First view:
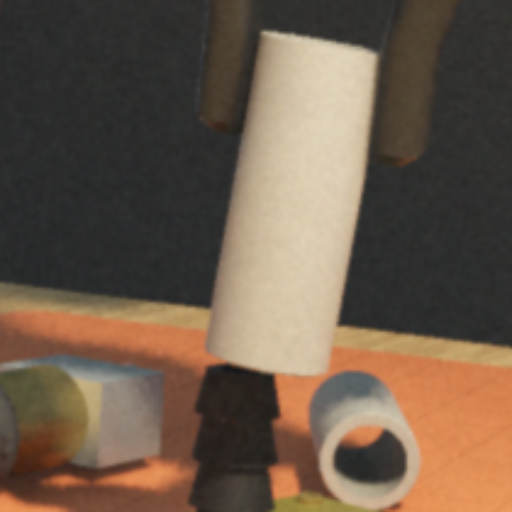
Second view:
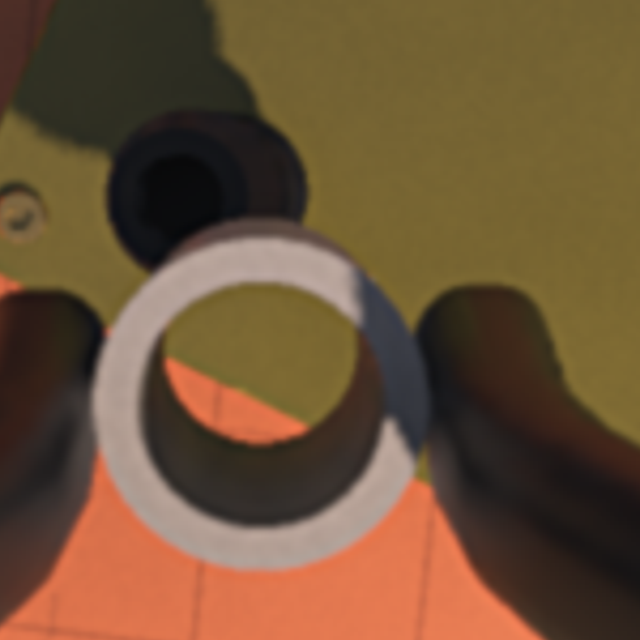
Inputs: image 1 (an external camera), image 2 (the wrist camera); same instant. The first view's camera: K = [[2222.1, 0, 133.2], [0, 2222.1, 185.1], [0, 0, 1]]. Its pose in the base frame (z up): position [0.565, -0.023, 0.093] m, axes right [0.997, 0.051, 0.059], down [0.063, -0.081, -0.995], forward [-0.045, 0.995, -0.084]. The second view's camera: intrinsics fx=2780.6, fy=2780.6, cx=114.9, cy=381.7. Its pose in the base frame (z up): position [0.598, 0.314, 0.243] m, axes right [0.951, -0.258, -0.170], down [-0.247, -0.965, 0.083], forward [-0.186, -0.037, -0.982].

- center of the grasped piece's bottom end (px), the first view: x=265, y=360
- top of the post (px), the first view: x=240, y=369
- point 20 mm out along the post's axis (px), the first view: x=248, y=241
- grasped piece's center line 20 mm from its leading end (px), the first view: x=289, y=229
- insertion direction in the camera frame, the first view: [-0.06, 0.99, 0.08]
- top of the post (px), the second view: x=178, y=198
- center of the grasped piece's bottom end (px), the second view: x=260, y=346
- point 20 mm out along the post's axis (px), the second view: x=134, y=204
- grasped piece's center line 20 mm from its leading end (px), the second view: x=260, y=367
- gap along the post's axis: 3.6 mm
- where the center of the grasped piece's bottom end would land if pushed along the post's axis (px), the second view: x=266, y=342
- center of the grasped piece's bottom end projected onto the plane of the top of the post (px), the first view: x=264, y=384
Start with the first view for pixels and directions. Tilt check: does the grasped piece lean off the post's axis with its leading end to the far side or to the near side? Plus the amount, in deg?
2° to the far side
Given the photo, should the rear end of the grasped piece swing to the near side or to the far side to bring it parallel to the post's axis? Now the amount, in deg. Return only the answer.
2° to the far side
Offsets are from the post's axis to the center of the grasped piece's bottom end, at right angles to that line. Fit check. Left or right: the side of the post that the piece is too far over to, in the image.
Right
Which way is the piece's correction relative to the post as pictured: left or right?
Left
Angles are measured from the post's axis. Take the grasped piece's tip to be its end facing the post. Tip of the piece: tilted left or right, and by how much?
Left by 7°
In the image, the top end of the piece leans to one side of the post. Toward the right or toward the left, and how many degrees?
Toward the right, 7°
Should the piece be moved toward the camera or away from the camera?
away from the camera
